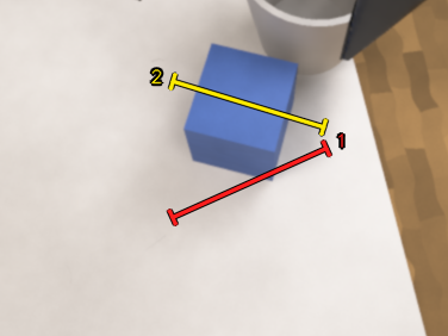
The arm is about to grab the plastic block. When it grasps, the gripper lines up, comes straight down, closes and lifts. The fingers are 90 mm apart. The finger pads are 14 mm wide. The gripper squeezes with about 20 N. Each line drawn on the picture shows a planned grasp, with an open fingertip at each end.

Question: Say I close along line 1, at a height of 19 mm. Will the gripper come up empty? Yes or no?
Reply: Yes
